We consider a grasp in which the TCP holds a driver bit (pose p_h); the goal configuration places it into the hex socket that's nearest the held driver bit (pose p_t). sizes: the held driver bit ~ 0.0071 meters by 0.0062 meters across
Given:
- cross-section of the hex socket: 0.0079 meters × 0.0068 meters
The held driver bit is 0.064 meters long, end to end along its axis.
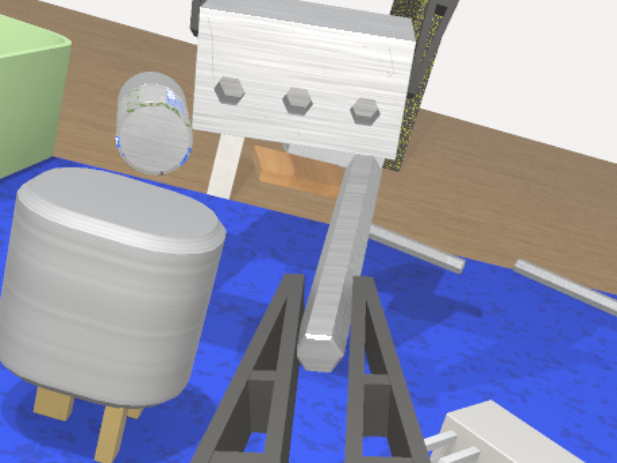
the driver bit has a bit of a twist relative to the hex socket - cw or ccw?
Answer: ccw
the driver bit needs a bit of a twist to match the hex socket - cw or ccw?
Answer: cw
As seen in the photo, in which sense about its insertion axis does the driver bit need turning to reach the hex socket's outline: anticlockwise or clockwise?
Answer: clockwise
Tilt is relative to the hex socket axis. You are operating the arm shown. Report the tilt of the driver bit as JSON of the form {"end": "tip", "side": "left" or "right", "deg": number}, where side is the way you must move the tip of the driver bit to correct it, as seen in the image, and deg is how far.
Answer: {"end": "tip", "side": "left", "deg": 5}
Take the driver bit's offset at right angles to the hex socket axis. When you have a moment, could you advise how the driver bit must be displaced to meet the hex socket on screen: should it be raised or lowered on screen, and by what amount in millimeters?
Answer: Lowered, 4.2 mm
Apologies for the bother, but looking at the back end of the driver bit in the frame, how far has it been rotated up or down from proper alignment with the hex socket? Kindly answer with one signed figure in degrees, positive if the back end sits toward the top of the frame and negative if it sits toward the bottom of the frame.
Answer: -5°
